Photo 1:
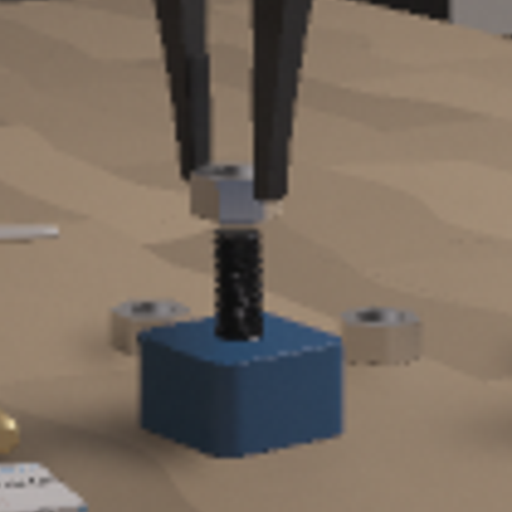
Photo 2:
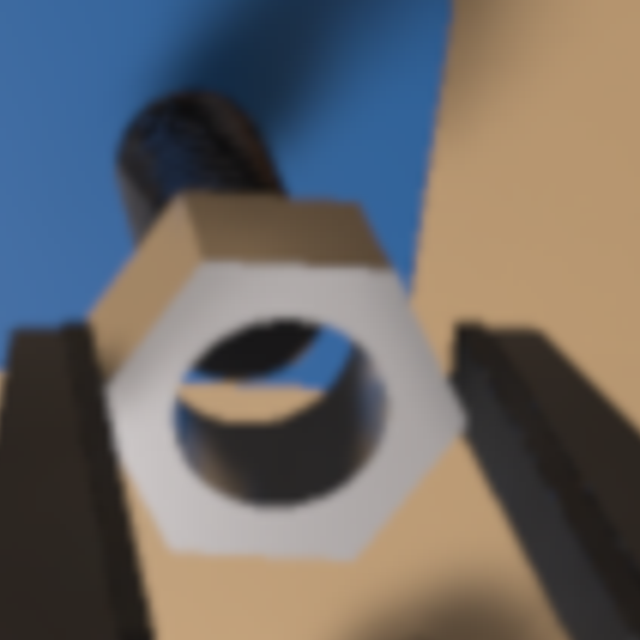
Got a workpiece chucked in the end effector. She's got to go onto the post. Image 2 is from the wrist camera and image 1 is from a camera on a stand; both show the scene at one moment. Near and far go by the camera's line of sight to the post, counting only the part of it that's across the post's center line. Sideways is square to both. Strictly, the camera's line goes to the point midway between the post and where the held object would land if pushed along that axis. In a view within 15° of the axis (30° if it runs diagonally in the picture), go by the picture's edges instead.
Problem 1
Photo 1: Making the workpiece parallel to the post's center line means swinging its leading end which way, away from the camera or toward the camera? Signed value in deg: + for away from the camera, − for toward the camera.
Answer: 0

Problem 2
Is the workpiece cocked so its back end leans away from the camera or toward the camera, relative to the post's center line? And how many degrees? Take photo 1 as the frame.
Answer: 0 degrees

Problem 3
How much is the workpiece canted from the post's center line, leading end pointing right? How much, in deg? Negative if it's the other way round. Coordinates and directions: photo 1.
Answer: 0

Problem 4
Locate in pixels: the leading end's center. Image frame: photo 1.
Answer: x=236, y=214

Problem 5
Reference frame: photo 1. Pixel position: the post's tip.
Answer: x=237, y=230

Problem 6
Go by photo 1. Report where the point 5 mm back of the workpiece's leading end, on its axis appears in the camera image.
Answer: x=236, y=189

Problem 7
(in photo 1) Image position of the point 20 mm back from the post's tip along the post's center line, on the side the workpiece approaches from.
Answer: x=236, y=131

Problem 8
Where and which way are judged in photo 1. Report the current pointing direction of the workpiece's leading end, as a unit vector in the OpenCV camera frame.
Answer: [0.02, 1.00, 0.06]

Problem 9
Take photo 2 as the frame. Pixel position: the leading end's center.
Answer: x=252, y=333

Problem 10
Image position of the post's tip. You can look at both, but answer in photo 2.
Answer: x=242, y=307

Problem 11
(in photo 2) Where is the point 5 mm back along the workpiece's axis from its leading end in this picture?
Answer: x=268, y=379

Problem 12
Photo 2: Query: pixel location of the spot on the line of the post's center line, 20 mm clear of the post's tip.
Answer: x=313, y=511

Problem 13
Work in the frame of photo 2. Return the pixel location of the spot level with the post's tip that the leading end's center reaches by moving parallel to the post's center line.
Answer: x=242, y=304

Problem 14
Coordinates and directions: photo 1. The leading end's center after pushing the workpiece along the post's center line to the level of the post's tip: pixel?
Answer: x=237, y=231
